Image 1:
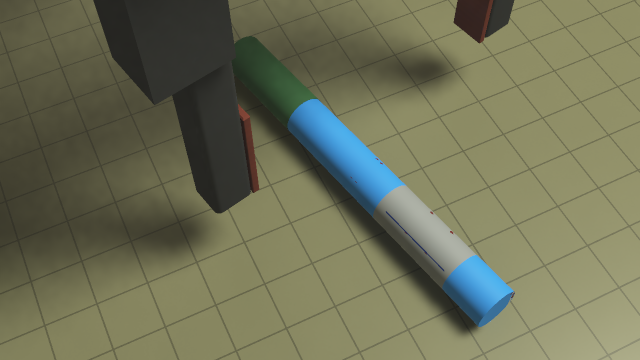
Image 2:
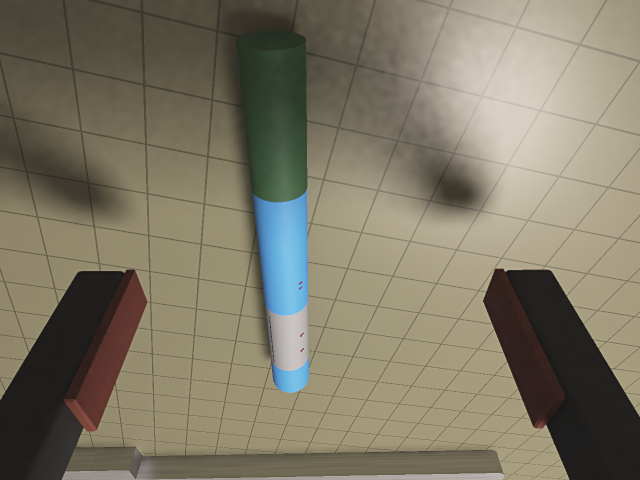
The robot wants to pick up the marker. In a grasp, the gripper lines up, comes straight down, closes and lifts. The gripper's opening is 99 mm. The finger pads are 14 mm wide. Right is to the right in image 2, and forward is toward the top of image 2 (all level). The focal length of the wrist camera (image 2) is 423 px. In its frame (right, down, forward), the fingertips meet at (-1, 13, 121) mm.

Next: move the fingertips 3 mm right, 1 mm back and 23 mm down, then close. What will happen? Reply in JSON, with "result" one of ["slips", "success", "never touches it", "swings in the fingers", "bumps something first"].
{"result": "success"}
